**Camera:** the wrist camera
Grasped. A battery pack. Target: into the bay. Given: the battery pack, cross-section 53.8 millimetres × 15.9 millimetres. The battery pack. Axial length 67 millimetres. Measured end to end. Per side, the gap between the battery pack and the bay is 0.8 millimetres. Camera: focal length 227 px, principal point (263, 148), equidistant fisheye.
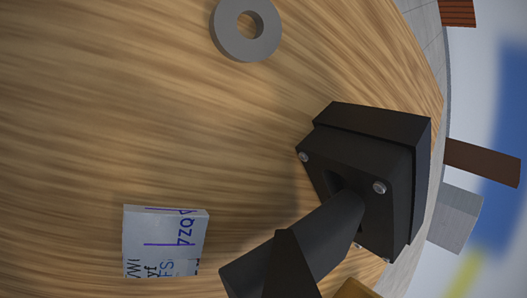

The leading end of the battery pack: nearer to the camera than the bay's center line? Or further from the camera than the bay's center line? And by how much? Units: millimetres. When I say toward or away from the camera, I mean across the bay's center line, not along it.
1.4 mm further
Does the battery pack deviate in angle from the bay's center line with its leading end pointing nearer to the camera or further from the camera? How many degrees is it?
20 degrees further
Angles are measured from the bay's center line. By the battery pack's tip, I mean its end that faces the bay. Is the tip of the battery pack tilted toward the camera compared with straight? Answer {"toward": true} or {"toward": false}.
{"toward": false}
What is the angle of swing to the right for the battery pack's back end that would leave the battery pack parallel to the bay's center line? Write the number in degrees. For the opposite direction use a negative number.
8
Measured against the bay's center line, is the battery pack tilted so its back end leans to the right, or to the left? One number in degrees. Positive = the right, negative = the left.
-8
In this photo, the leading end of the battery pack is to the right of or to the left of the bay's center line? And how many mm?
7.8 mm right
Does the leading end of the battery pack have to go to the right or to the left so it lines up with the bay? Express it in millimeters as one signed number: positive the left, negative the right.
7.8
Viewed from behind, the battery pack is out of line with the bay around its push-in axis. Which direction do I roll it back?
Counterclockwise
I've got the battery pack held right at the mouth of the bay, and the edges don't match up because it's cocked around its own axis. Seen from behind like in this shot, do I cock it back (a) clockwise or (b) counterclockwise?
b
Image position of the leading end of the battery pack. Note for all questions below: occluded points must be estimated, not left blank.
(343, 228)
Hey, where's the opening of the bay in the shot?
(344, 205)
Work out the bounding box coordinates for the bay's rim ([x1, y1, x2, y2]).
[322, 170, 361, 232]
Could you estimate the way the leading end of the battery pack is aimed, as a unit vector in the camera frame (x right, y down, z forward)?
[0.80, -0.33, 0.50]
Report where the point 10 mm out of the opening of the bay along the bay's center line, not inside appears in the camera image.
(333, 219)
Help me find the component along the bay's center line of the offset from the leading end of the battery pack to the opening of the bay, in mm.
9.9
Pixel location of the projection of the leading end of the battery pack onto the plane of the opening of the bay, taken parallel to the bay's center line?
(354, 215)
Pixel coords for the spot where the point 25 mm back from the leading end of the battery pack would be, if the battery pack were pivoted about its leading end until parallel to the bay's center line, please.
(312, 263)
